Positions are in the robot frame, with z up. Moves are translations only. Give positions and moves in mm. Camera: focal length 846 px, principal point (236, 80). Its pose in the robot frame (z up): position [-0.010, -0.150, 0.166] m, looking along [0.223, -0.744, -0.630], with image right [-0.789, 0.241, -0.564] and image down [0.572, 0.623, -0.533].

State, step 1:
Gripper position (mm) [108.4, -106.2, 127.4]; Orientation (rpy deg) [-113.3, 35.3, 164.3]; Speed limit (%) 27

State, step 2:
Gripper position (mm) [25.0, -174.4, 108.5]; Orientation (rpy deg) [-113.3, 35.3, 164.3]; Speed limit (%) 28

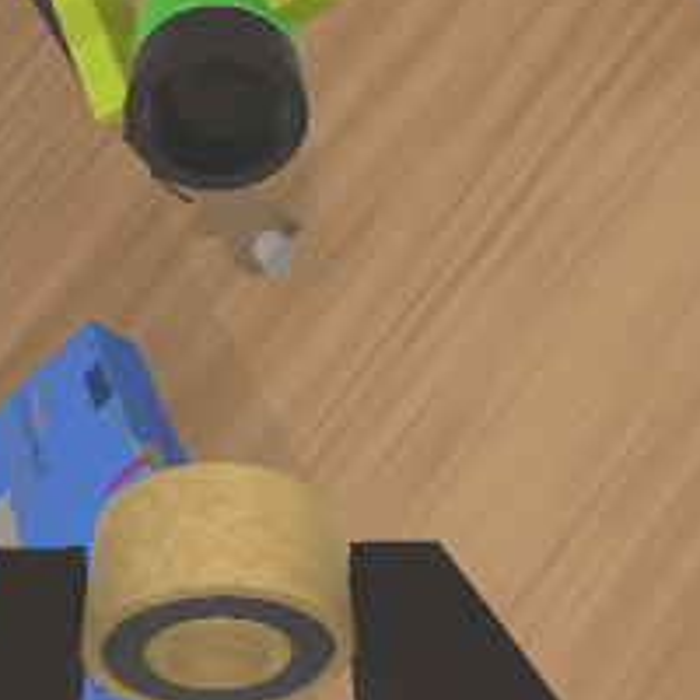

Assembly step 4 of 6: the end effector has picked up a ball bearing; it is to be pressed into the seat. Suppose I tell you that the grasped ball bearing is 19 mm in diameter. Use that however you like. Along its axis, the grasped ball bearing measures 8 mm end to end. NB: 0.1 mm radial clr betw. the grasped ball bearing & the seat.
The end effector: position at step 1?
[108.4, -106.2, 127.4]

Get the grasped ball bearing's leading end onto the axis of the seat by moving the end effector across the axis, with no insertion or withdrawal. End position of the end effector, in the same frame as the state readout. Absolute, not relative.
[25.0, -174.4, 108.5]
